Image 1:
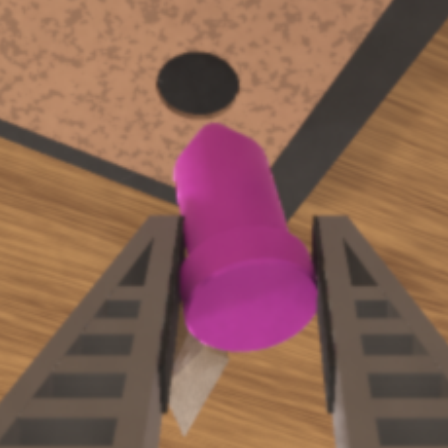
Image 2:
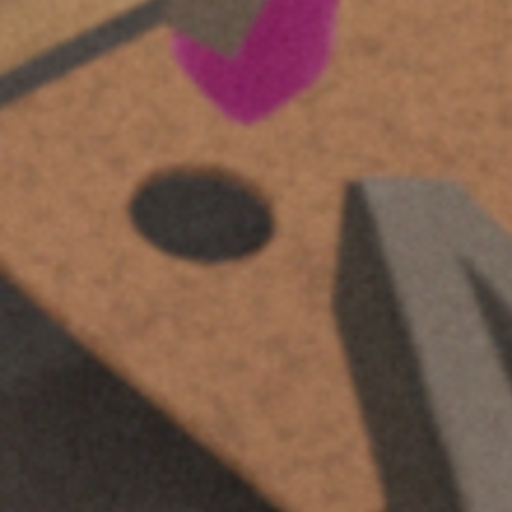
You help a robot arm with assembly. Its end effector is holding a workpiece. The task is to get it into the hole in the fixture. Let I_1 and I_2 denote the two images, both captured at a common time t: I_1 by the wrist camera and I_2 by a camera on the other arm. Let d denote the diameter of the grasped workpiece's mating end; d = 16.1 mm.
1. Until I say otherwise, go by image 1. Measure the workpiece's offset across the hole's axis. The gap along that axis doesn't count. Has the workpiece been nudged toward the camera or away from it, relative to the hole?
Toward it
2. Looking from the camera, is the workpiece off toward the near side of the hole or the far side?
Near side
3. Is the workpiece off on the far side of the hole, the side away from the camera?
No
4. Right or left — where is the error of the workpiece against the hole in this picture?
Right
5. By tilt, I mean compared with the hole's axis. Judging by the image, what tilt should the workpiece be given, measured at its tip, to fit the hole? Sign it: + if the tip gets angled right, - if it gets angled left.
10.1°
